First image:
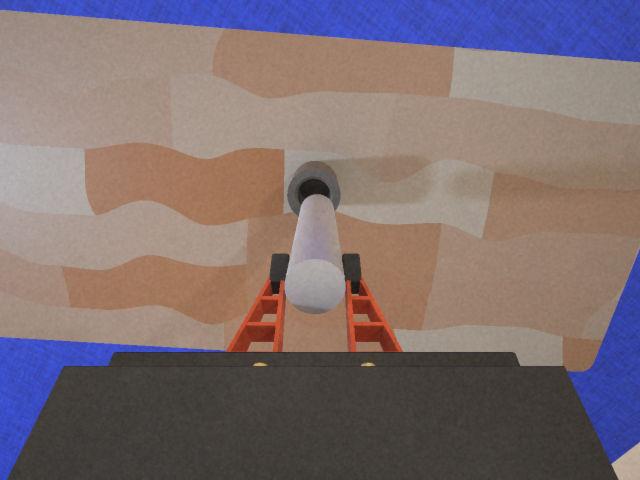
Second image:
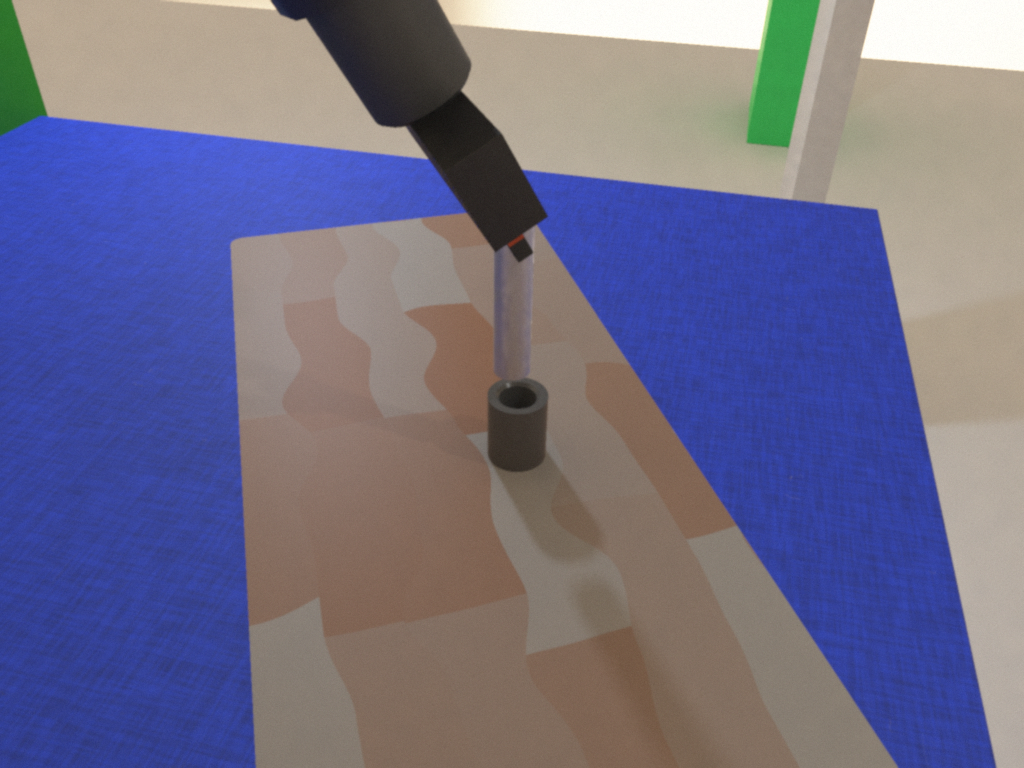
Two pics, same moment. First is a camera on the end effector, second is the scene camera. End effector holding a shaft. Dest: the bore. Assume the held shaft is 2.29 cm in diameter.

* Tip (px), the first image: (317, 210)
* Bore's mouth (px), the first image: (313, 195)
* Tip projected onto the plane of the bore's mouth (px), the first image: (317, 202)
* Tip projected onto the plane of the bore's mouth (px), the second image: (511, 399)
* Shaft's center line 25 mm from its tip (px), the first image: (316, 221)
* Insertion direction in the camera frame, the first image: [0.00, -0.33, 0.94]
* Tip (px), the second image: (511, 369)
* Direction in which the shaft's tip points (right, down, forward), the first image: [0.00, -0.33, 0.94]
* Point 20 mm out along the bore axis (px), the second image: (518, 369)
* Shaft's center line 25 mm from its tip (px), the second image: (512, 336)

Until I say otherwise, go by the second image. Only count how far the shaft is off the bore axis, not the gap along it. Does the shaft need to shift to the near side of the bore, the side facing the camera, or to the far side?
far
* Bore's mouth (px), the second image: (517, 395)
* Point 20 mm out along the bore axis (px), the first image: (313, 201)

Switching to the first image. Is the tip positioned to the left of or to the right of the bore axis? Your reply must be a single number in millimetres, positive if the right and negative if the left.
2.7

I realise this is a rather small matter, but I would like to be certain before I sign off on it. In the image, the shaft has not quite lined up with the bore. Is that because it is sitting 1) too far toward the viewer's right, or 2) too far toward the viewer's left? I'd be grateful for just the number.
1
